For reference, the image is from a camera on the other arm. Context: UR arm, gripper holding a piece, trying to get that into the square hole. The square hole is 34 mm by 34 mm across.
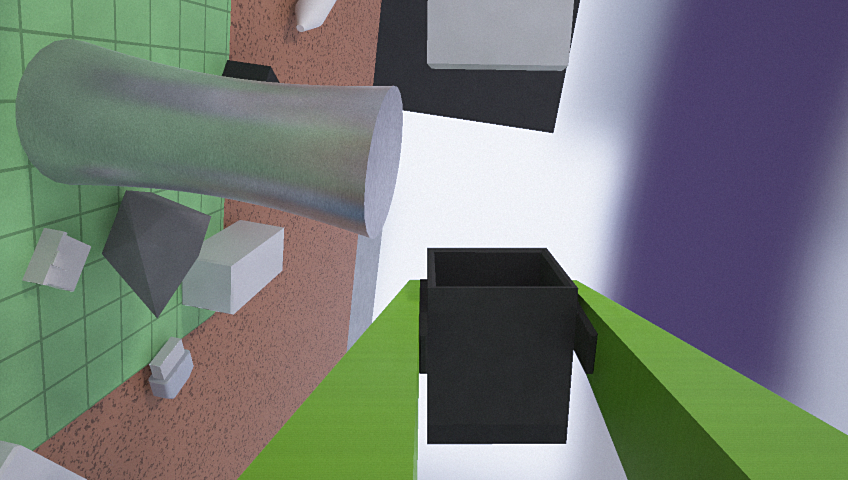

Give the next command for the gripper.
Swing the piece's tail end 2° away from the camera, pivoting on its tip. Move the piece 2.6 mm right and 2.7 mm toward the camera. Then guide it straight in.
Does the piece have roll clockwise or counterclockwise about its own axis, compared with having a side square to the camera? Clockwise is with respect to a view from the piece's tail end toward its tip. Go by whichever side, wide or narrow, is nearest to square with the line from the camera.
counterclockwise
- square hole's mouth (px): (494, 265)
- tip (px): (490, 69)
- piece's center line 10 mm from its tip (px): (492, 29)
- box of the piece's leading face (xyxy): [431, 68, 561, 70]
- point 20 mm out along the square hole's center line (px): (496, 197)
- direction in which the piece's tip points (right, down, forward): [-0.02, 0.96, 0.29]
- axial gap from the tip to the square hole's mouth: 54.2 mm
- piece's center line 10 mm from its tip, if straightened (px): (492, 30)
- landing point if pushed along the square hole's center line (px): (485, 262)
